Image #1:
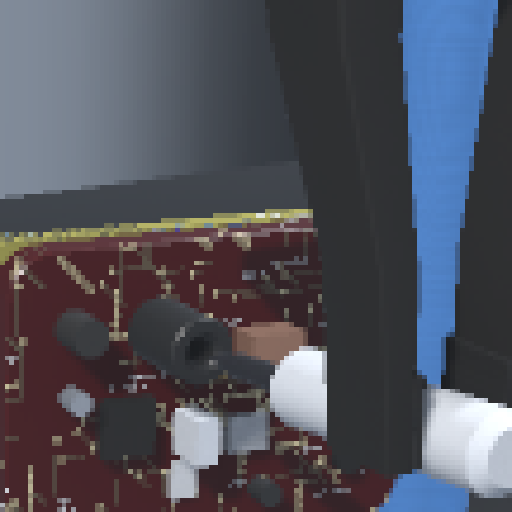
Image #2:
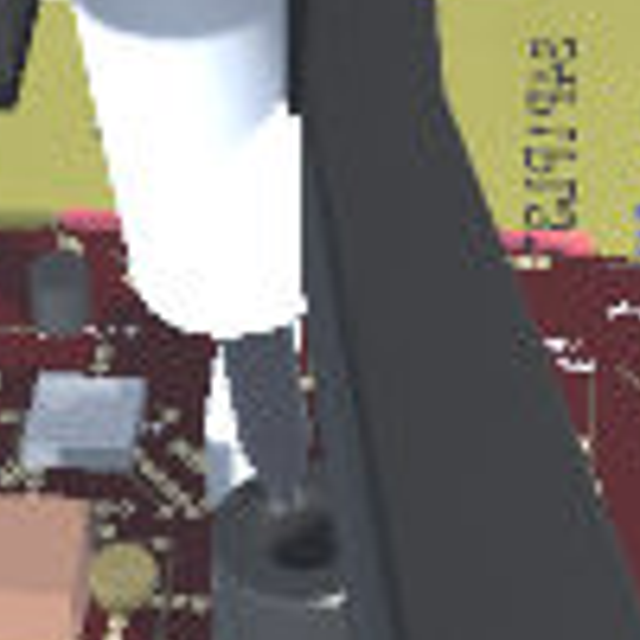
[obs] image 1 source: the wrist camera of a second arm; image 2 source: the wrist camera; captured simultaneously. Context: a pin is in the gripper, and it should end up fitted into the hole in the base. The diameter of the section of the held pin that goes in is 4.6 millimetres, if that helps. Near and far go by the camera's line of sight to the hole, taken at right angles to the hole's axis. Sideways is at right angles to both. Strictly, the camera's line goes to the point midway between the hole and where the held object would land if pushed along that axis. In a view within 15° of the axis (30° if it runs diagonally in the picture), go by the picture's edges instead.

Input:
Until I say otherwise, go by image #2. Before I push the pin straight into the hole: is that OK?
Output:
Not yet. Tilt the pin's back end 6 degrees right and 2 degrees away from the camera, pivoting on its tip. Shift the pin 1 mm right and 1 mm towards the camera. Then guide it straight in.
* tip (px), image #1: [212, 357]
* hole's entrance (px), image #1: [203, 352]
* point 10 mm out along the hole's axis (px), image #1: [233, 367]
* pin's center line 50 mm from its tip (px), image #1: [414, 424]
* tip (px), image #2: [287, 507]
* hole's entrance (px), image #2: [303, 529]
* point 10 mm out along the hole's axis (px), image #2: [301, 423]
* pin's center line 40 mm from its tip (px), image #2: [203, 56]
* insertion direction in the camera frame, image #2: [-0.04, 0.82, 0.57]
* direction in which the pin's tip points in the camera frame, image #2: [0.06, 0.79, 0.60]
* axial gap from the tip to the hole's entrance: 1 mm
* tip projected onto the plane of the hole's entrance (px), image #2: [288, 520]
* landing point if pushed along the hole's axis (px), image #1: [208, 355]
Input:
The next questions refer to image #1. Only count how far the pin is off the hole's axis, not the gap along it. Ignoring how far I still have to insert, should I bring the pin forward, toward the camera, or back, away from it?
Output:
I should bring it forward.
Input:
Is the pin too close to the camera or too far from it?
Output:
Too far
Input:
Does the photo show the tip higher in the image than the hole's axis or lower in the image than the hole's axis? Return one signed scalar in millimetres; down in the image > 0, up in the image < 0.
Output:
0
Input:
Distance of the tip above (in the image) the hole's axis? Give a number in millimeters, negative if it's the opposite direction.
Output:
0
